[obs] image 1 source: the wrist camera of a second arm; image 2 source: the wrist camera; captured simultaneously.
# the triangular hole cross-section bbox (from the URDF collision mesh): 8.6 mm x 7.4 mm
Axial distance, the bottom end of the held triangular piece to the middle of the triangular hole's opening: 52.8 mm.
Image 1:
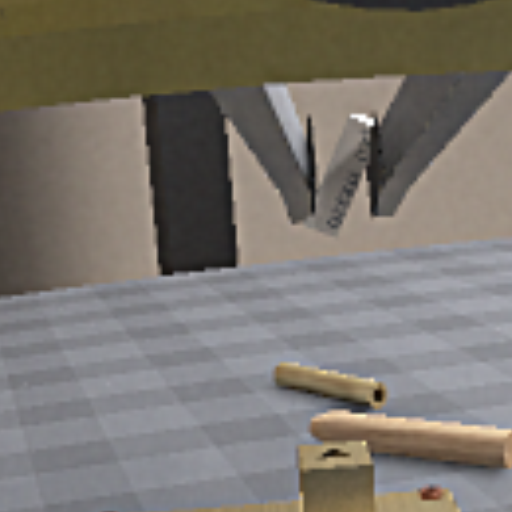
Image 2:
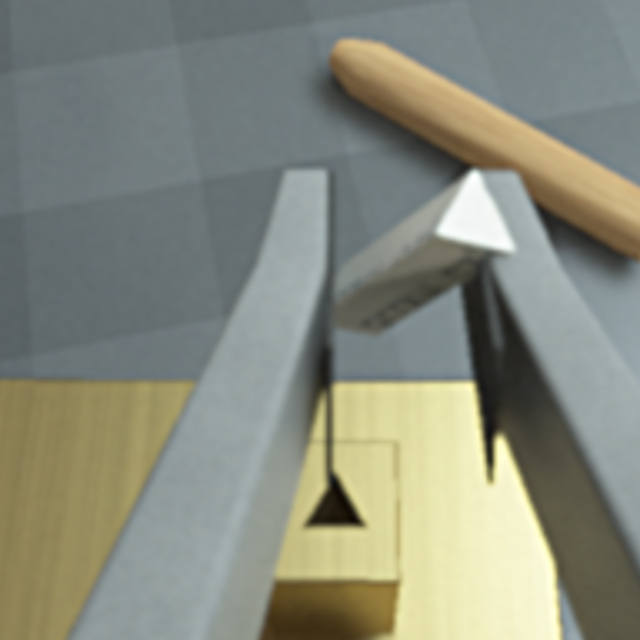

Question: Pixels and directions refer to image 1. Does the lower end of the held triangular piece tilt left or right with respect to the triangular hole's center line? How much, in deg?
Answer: Left, 26°
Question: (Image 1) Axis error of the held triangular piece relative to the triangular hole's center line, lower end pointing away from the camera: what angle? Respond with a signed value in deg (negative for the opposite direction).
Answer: 8
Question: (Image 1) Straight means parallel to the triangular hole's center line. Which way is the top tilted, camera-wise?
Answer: Toward the camera.
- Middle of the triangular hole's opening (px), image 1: (333, 454)
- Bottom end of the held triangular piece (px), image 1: (319, 229)
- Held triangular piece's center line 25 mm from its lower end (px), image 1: (361, 127)
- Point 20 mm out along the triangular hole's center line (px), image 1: (328, 370)
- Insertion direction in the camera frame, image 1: [0.08, 0.94, 0.34]
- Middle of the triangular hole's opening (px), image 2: (335, 508)
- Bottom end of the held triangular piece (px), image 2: (342, 307)
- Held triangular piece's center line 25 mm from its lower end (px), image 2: (465, 224)
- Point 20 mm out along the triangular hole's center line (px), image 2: (337, 442)
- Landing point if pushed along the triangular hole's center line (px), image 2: (336, 508)
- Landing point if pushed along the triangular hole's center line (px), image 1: (334, 453)
